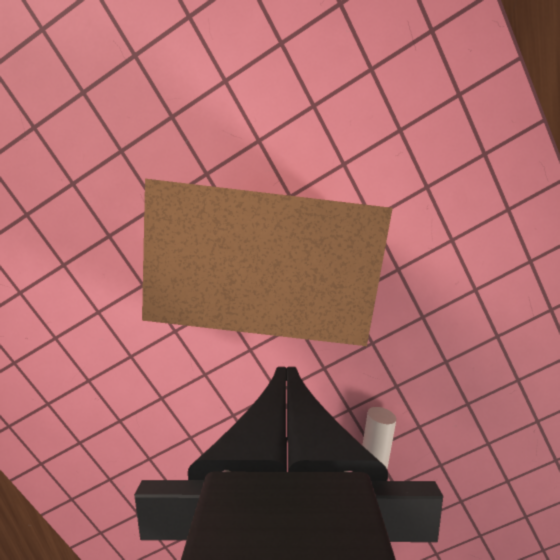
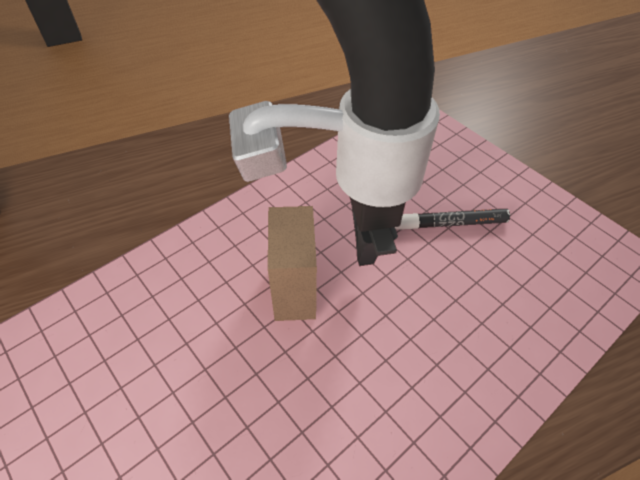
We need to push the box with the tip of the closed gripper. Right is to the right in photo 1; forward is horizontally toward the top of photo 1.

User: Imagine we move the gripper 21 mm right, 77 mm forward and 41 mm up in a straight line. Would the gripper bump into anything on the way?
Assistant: Yes.
